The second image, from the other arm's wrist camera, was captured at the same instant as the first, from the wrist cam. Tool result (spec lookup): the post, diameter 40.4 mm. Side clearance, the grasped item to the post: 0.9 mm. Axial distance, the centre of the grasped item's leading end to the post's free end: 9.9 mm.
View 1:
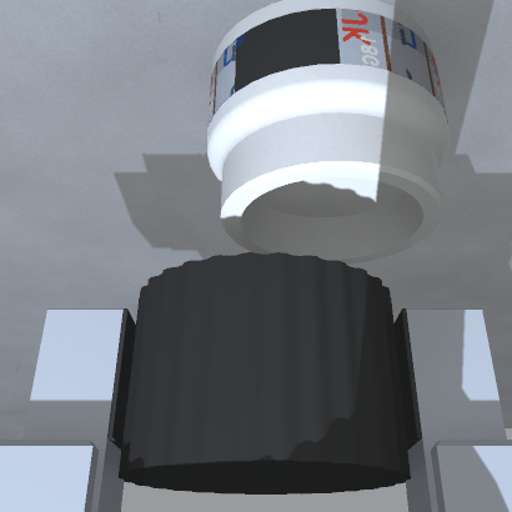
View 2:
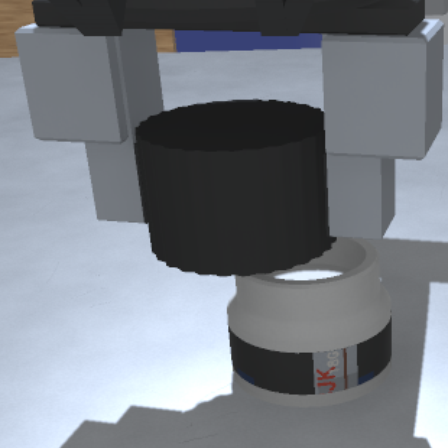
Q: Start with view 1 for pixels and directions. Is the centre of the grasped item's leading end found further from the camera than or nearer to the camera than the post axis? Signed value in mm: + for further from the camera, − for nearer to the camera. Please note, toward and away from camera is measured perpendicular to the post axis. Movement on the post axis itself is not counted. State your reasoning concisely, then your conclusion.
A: View 1: leading end at (265, 303), post at (331, 223)
View 2: leading end at (245, 238), post at (306, 255)
Let g be the gap along the axis, d the offset away from view 1's camera, and s the offset to the right in view 1
s ≈ -12.8 mm
In view 1 it looks 14.7 mm out along the axis: 0.89 g + 0.45 d + 0.03 s = 14.7
In view 2 it looks 5.1 mm out along the axis: 0.92 g - 0.38 d - 0.1 s = 5.1
Solving: g = 9.9 mm, d = 13.9 mm
Answer: 13.9
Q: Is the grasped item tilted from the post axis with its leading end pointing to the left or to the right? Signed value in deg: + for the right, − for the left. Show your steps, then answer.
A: Leading end at (265, 303)
30 mm back along its center line: (264, 477)
If it were straight, that would be at (264, 477)
The difference has a component of 0.4 px to the left
At about 5.98 px/mm, that's 0.4 / 5.98 = 0.1 mm
Its tail end leans asin(0.1 / 30) = 0° that way
Answer: 0
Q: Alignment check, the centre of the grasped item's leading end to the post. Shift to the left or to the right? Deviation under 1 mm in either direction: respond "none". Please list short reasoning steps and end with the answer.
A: Leading end at (265, 303), post at (331, 223)
Gap along the axis ≈ 9.9 mm
Pushed straight on, it lands at (265, 256)
Its miss has a component of 66.6 px to the left
Scale that way ≈ 5.22 px/mm
Offset = 66.6 / 5.22 = 12.8 mm
Answer: right
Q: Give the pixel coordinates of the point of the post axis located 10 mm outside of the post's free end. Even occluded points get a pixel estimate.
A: (334, 275)
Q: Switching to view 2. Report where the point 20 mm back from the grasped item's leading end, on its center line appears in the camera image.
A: (238, 164)
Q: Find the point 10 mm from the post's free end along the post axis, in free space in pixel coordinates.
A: (304, 221)
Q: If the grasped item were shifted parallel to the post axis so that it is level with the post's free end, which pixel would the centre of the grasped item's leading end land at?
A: (248, 273)
